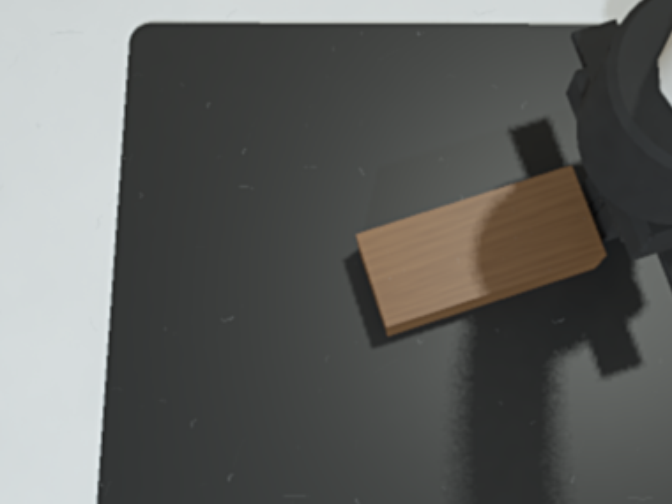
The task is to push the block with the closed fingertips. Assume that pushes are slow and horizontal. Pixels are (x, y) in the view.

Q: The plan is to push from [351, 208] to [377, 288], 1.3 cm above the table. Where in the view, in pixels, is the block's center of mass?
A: [478, 251]

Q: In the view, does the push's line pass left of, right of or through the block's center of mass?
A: Left of it

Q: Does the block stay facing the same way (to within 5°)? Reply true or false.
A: false
